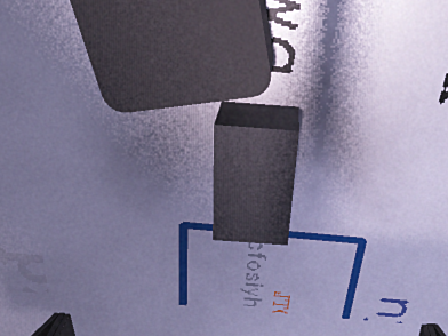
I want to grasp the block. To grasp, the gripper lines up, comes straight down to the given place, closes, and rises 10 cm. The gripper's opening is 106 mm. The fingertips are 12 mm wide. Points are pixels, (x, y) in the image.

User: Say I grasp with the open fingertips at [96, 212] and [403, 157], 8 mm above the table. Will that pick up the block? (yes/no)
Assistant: yes
